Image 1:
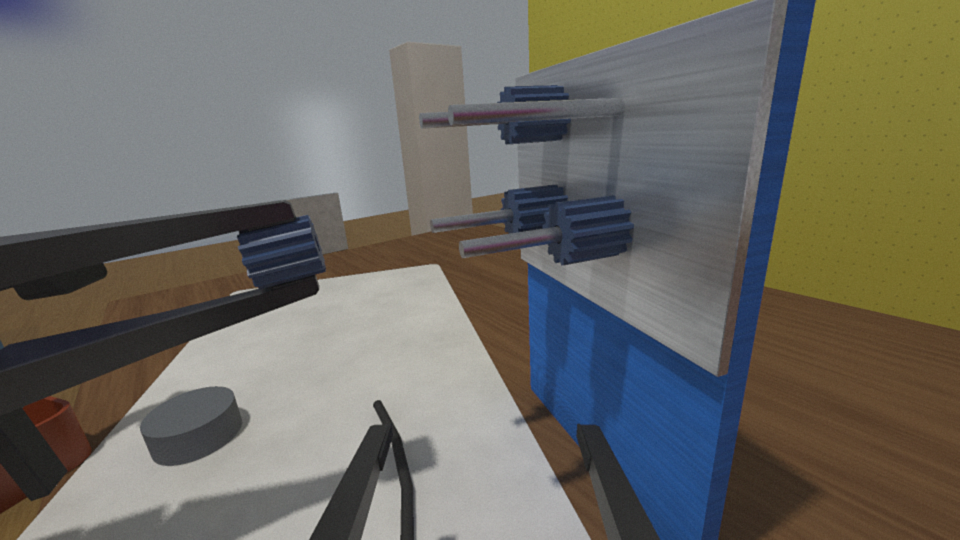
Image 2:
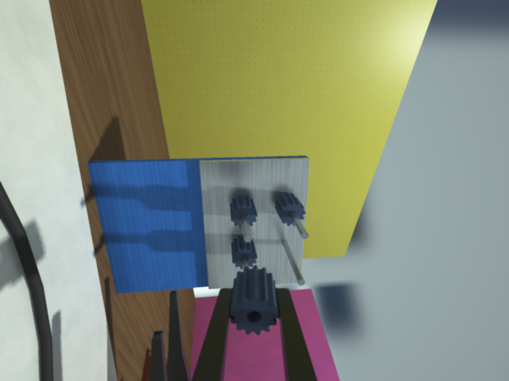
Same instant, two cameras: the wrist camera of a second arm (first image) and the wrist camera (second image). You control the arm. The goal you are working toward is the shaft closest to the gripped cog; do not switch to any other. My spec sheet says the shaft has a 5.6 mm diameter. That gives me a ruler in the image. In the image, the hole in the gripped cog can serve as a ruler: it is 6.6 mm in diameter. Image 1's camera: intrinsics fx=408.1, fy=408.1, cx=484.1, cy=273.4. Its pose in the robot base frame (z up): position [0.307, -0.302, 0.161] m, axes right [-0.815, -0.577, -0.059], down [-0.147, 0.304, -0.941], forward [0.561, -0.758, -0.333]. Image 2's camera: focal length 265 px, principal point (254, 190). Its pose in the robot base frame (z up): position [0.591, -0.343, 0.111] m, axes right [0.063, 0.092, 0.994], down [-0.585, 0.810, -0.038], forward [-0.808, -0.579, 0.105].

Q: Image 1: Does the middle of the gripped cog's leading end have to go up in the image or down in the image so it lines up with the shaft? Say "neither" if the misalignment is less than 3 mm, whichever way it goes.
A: neither

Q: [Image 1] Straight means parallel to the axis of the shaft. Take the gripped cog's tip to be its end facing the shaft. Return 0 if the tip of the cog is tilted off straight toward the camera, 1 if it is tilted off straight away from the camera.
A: 0

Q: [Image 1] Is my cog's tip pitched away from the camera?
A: No.

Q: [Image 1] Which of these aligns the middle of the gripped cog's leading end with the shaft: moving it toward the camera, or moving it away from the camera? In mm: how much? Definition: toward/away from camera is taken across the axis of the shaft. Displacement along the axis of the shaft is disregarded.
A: away, 1 mm

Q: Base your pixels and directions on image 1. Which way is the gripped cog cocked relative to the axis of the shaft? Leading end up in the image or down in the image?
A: up

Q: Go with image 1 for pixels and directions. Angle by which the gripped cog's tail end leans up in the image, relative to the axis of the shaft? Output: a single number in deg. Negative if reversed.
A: -6

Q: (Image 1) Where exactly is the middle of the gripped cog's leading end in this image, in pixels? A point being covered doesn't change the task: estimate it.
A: (317, 243)

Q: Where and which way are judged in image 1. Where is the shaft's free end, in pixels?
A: (431, 226)

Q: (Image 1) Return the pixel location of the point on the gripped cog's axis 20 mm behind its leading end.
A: (260, 257)

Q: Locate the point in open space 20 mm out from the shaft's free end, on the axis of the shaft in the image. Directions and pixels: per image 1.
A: (382, 232)

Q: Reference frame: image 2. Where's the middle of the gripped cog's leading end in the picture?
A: (254, 282)

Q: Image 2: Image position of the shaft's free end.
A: (247, 238)

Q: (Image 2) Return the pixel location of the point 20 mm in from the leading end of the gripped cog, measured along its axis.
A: (254, 310)

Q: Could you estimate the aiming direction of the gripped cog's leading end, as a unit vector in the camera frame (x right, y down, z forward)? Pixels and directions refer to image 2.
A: [0.00, -0.34, 0.94]

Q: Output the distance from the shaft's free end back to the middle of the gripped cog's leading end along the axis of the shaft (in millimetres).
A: 45 mm

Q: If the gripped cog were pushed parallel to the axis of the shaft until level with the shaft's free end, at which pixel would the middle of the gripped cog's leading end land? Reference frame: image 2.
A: (247, 239)

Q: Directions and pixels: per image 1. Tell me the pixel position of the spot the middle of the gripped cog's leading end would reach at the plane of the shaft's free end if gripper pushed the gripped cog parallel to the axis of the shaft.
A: (432, 227)
